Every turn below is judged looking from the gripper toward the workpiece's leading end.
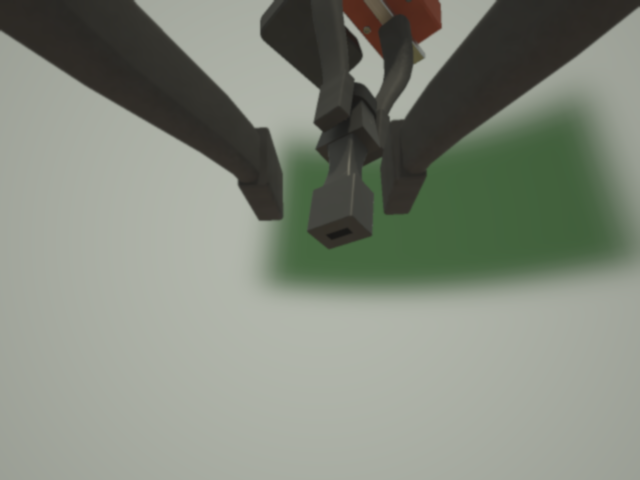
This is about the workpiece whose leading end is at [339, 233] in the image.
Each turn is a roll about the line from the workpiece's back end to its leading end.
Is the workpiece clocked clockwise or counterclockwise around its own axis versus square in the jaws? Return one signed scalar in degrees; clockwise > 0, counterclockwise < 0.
-6.3
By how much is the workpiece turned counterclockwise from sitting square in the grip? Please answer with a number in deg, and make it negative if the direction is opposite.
6.3
